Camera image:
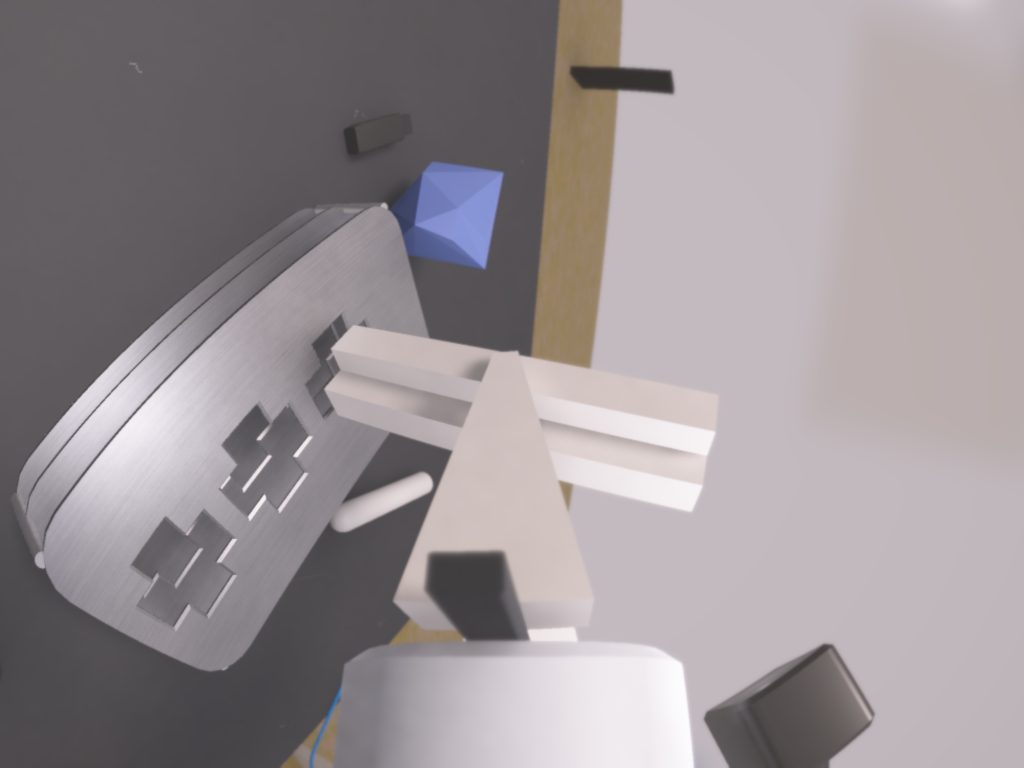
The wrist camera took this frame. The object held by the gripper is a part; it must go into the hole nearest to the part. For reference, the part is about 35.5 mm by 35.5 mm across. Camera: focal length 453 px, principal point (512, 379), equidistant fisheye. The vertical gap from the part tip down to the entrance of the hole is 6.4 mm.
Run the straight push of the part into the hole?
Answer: Yes. It's lined up and straight, so push it straight in.

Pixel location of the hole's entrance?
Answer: (345, 367)

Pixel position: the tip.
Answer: (357, 371)

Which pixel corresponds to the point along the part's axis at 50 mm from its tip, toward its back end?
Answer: (467, 398)

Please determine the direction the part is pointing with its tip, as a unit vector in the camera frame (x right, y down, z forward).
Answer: [-0.92, -0.19, 0.33]

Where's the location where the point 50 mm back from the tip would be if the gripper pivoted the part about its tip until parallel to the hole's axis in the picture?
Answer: (467, 398)

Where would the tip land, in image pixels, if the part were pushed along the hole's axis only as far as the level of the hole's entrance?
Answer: (345, 368)

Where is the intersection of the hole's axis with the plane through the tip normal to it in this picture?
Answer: (357, 370)
